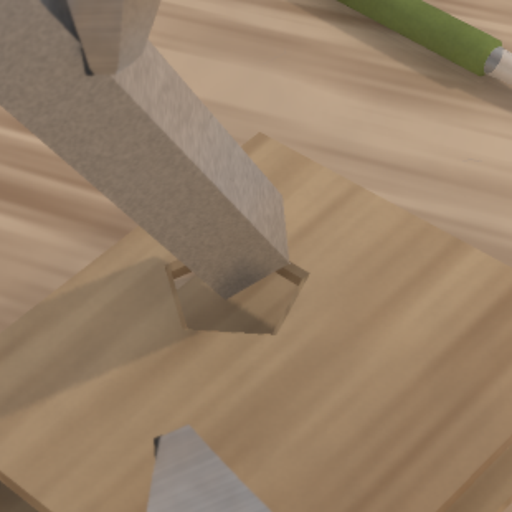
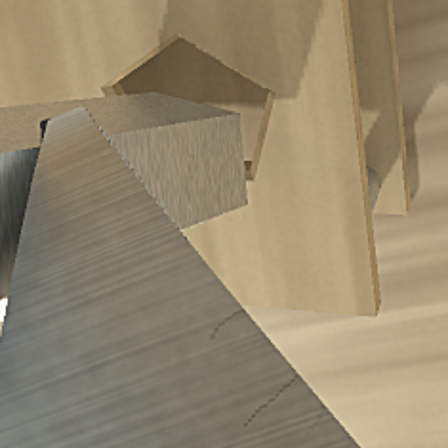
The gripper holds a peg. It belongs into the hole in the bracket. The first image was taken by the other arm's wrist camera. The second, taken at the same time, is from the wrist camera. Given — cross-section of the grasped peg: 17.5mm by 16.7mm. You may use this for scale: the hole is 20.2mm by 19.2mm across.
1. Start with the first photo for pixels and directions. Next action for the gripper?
Tilt the peg's tail end 21.4 deg right and 23.8 deg to the far side, pivoting on its tip. Turn it 23.8 deg clockwise, as seen from its tail end. Move the peg 2.1 mm to the near side. Then guide it straight in.
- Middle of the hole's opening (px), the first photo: (234, 286)
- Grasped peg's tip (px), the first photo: (238, 241)
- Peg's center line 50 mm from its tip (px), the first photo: (84, 89)
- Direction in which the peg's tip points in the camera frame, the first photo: [0.47, 0.22, 0.85]
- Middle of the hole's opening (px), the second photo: (190, 115)
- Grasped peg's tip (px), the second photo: (183, 162)
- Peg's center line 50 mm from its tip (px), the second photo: (33, 200)
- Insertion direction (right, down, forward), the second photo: [0.36, -0.55, 0.75]
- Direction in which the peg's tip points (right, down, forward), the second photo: [0.38, -0.03, 0.92]
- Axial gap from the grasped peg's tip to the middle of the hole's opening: 7.4 mm
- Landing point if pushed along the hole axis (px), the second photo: (200, 128)
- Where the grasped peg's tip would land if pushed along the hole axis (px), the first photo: (237, 276)

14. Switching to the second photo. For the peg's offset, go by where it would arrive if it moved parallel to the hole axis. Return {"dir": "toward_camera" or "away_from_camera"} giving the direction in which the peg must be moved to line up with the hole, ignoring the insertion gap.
{"dir": "toward_camera"}
